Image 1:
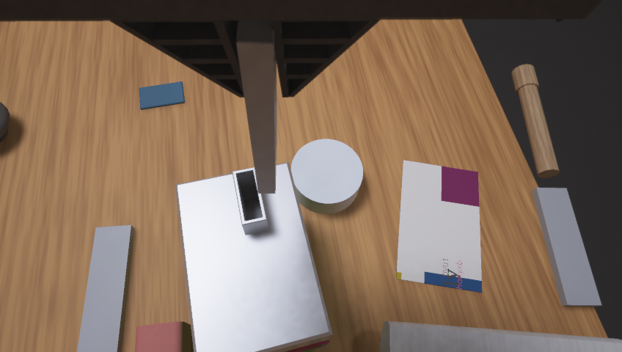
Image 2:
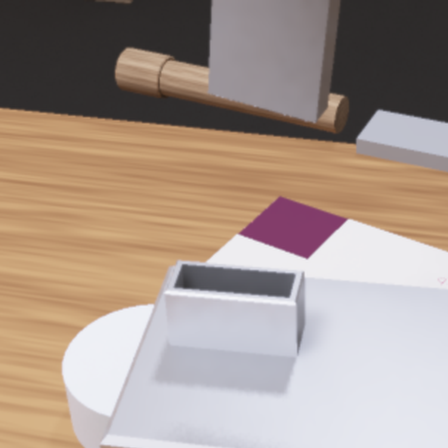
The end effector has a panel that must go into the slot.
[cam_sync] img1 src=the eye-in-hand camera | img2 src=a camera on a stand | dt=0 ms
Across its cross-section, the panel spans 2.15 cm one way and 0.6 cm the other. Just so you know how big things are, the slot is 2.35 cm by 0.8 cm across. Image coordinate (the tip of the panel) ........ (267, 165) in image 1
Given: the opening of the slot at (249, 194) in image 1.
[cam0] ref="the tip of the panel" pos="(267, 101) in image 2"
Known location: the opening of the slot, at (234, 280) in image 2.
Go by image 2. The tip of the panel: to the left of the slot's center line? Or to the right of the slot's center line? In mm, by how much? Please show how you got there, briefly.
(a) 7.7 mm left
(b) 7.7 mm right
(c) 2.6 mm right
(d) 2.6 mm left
Tip at (267, 101), slot at (234, 280)
Gap along the axis ≈ 35.1 mm
Pushed straight in, it lands at (272, 255)
Its miss has a component of 38.4 px to the right
Scale that way ≈ 4.97 px/mm
Offset = 38.4 / 4.97 = 7.7 mm
Answer: b

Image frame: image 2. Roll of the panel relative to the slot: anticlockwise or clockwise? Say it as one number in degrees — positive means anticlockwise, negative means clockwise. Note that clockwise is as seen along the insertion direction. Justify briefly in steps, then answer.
Across its tip, its midline runs from (214, 87) to (321, 116)
Matched to the slot, that would run from (210, 93) to (325, 109)
So it's rolled about 13° clockwise
Answer: -13

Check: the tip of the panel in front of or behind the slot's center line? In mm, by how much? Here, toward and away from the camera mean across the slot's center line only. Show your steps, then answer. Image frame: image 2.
Image 2: tip at (267, 101), slot at (234, 280)
Image 1: tip at (267, 165), slot at (249, 194)
Let g be the gap along the axis, d the offset away from image 2's camera, and s the offset to the right in image 2
s ≈ 7.7 mm
In image 2 it looks 32.5 mm out along the axis: 0.79 g + 0.61 d - 0.01 s = 32.5
In image 1 it looks 9.0 mm across the axis (right is positive): 0.99 d + 0.16 s = 9.0
Solving: g = 35.2 mm, d = 7.8 mm
Answer: 7.8 mm behind

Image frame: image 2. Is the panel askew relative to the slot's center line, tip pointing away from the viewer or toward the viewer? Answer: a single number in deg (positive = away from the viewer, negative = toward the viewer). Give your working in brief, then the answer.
Tip at (267, 101)
10 mm back along its center line: (271, 51)
If it were straight, that would be at (265, 51)
The difference has a component of 0.1 px toward the viewer
At about 2.63 px/mm, that's 0.1 / 2.63 = 0.0 mm
Its top leans asin(0.0 / 10) = 0° that way
Answer: 0
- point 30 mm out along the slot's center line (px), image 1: (240, 162)
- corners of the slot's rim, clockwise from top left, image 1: (235, 173), (253, 169), (263, 217), (244, 221)
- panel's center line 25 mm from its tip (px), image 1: (265, 133)
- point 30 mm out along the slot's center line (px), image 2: (227, 150)
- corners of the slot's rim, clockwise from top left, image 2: (182, 263), (296, 273), (289, 298), (173, 288)
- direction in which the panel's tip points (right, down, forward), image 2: [-0.04, 0.75, 0.66]
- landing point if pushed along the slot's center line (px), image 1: (272, 202)
